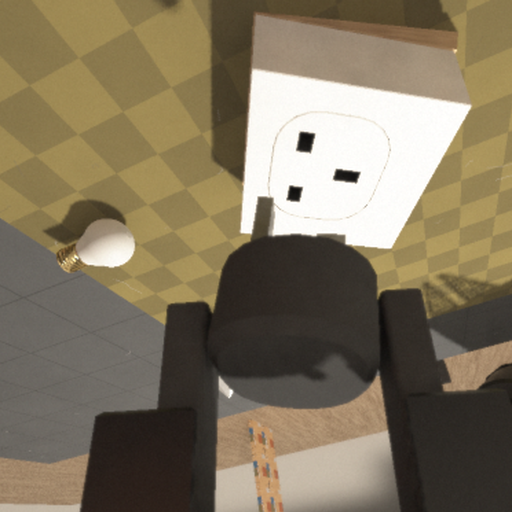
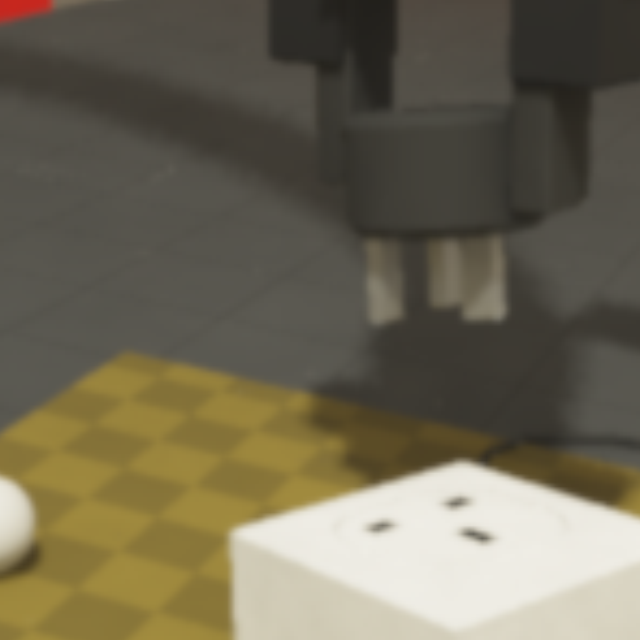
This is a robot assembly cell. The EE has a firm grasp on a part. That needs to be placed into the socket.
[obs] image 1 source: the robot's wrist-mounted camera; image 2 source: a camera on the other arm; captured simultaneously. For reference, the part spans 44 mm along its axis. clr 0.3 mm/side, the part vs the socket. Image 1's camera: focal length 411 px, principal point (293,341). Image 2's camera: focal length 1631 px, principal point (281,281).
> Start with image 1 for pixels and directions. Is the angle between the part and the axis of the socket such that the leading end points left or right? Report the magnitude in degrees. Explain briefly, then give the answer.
Leading end at (304,236)
30 mm back along its center line: (296,327)
If it were straight, that would be at (306,330)
The difference has a component of 9.0 px left
At about 4.08 px/mm, that's 9.0 / 4.08 = 2.2 mm
Its back end leans asin(2.2 / 30) = 4° that way, so its leading end points right
Final answer: Right, 4°
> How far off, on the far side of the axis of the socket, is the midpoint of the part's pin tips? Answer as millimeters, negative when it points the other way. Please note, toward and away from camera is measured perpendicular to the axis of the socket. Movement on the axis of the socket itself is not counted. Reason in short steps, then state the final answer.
Image 1: leading end at (304,236), socket at (326,173)
Image 2: leading end at (454,315), socket at (450,526)
Let g be the gap along the axis, d the offset away from image 1's camera, and s the offset to the right in image 1
s ≈ -7.6 mm
In image 1 it looks 15.8 mm out along the axis: 0.65 g + 0.76 d + 0.03 s = 15.8
In image 2 it looks 44.1 mm out along the axis: 0.94 g - 0.29 d - 0.18 s = 44.1
Solving: g = 41.1 mm, d = -14.1 mm
Final answer: -14.1
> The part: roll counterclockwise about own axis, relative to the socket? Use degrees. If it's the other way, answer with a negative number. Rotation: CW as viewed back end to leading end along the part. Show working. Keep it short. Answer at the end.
Across its leading end, its midline runs from (263,235) to (345,237)
Matched to the socket, that would run from (263,229) to (344,243)
So it's rolled about 11° counterclockwise
Final answer: 11
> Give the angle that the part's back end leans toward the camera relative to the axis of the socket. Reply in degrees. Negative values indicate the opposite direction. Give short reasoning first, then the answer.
If it were straight, the part would be seen about 48° from end-on
It's seen about 46° from end-on
Its back end leans 48 - 46 = 2° toward the camera, so its leading end points away from the camera
Final answer: 2
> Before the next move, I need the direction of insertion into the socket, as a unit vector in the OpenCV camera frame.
[0.00, -0.89, 0.46]
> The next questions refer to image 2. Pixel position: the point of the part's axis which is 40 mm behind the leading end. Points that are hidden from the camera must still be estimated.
(445,125)
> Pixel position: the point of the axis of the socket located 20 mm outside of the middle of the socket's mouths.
(450,433)
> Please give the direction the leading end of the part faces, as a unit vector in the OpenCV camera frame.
[0.06, 0.99, 0.12]
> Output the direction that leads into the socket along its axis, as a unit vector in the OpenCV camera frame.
[0.03, 0.98, 0.20]
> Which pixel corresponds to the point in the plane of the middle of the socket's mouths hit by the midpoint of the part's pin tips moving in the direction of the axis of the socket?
(455,500)
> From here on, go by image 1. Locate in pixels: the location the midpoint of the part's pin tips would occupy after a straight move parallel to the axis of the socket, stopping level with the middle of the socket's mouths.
(302,139)
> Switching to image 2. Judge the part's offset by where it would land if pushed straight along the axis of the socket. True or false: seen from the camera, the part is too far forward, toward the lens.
False
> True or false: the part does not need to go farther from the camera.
True
